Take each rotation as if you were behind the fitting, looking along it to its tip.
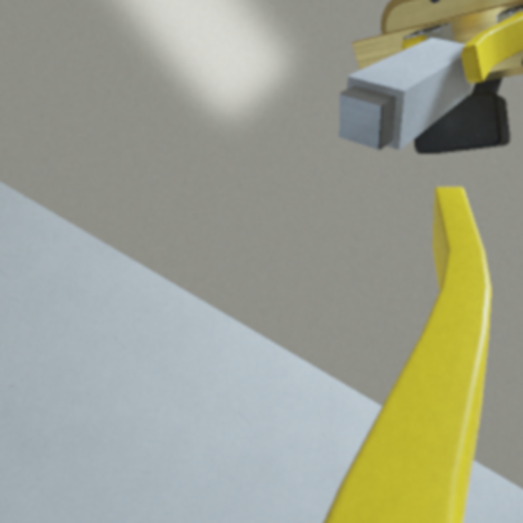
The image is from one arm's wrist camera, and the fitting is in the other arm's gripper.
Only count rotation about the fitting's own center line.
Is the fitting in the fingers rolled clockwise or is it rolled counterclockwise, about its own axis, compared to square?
Counterclockwise

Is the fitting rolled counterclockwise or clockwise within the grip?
Counterclockwise
